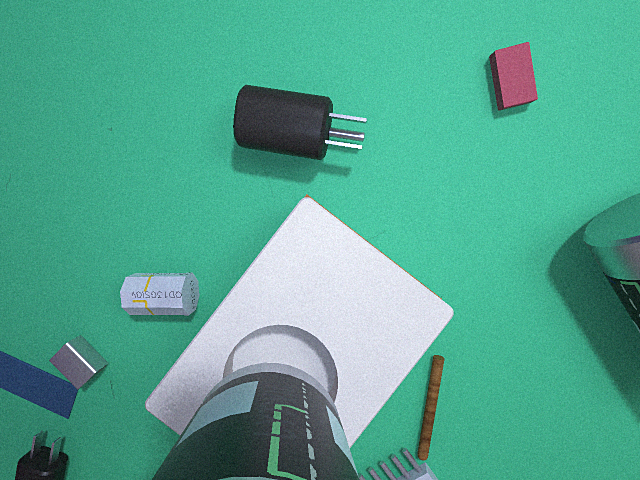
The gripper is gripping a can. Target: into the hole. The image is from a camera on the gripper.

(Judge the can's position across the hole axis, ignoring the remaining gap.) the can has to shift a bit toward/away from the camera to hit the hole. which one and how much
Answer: toward, 2.9 mm
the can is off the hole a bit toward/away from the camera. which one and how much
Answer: away, 2.9 mm
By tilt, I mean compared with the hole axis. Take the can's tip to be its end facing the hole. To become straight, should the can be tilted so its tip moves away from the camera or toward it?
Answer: It should be tilted so its tip moves toward the camera.
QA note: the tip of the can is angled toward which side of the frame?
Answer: Left
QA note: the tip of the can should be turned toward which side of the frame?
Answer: Right
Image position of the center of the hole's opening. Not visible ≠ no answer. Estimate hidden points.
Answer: (280, 382)
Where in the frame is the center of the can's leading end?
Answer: (267, 436)
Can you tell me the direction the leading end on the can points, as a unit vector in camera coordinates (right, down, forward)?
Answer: [-0.07, 0.07, 0.99]
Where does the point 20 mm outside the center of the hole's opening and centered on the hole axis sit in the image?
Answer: (275, 400)
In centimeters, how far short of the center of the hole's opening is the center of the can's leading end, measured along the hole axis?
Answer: 4.29 cm
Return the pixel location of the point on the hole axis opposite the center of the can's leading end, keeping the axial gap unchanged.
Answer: (268, 428)
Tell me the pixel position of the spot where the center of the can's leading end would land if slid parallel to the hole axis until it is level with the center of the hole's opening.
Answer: (280, 388)
